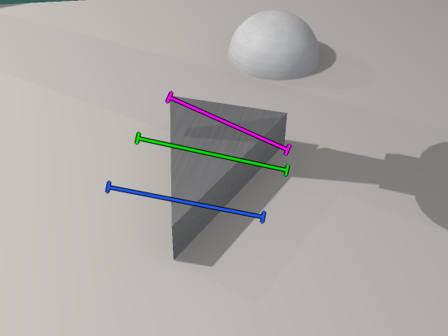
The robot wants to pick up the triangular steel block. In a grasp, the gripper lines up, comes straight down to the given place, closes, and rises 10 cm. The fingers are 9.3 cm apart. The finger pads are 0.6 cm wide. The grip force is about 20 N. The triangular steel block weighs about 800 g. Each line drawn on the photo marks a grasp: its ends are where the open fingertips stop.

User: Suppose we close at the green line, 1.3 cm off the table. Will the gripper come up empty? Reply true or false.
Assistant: false
